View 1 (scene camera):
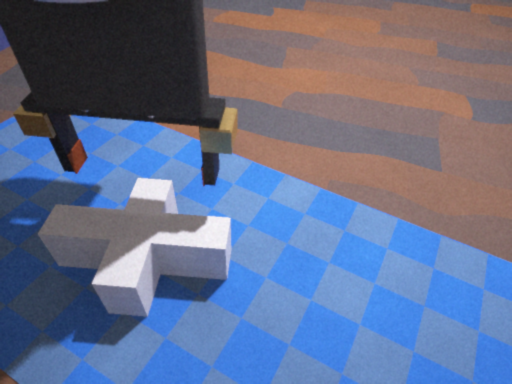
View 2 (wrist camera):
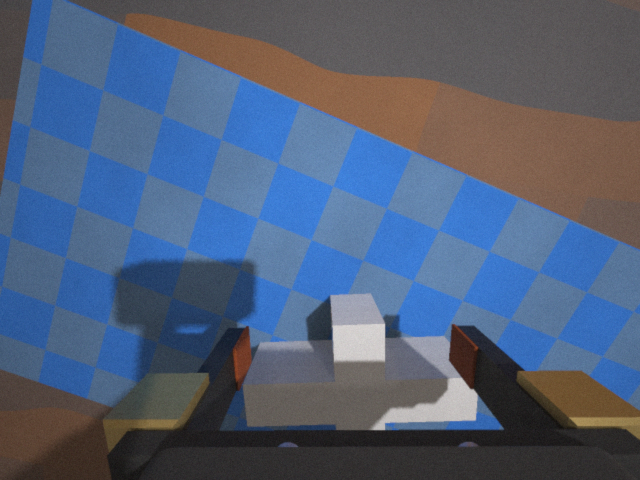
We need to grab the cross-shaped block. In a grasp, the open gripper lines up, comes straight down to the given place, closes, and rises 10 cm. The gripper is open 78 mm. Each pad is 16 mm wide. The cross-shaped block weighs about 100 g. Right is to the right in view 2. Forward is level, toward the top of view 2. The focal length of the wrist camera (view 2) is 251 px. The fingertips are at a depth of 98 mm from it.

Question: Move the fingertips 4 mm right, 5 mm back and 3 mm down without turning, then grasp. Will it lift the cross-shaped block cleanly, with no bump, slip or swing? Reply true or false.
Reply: false
